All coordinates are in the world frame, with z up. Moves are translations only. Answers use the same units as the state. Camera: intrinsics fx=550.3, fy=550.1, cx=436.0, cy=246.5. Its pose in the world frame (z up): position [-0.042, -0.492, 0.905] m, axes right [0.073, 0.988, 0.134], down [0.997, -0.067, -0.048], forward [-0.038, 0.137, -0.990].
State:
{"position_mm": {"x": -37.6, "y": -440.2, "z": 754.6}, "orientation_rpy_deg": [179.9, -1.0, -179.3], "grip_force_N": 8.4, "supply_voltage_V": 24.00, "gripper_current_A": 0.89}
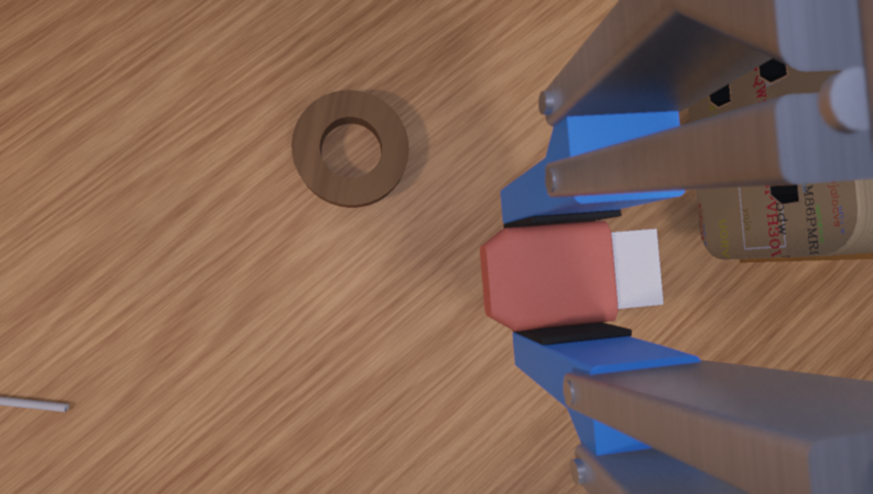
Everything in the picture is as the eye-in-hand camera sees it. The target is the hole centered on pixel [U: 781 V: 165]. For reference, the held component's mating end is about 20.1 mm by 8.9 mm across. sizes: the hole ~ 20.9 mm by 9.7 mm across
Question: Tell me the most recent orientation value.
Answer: [179.9, -1.0, -179.3]

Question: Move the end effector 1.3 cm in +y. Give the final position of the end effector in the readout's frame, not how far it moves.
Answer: {"x": -37.6, "y": -427.2, "z": 754.6}
